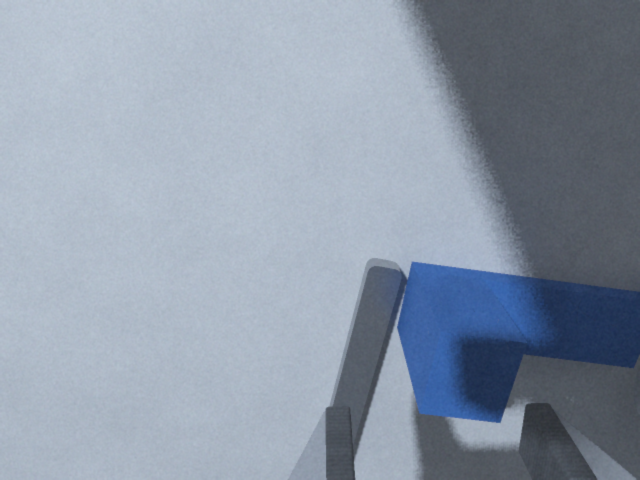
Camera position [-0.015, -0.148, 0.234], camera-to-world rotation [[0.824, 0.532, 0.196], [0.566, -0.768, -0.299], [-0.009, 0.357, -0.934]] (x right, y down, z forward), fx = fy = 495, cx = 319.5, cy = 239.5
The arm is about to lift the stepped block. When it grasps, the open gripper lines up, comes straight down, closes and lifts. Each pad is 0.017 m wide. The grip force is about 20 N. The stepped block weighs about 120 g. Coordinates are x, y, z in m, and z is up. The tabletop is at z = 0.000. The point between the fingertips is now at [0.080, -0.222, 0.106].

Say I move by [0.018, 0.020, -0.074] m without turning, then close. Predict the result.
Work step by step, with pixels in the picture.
Open fingertips: [400, 303] and [520, 301]
Their height above the table: 0.032 m
Way in: clear.
The fingers overlap it by 0.036 m from their tips.
Width at the pads: 0.036 m
Once gripped, the pads press on it about 5° from head-on.
Weight: about 120 g
Center of mass: [486, 329], 0.026 m horizontally from the middle of where it's gripped
The pads can hold that.
Answer: It's held firmly, and lifts cleanly.

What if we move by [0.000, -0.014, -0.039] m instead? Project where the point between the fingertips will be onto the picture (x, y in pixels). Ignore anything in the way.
[393, 382]

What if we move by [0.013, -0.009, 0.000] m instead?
[448, 463]

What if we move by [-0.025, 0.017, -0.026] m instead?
[394, 312]

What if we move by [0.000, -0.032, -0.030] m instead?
[368, 428]

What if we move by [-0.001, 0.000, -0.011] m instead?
[425, 404]

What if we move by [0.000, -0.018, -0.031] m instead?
[390, 403]
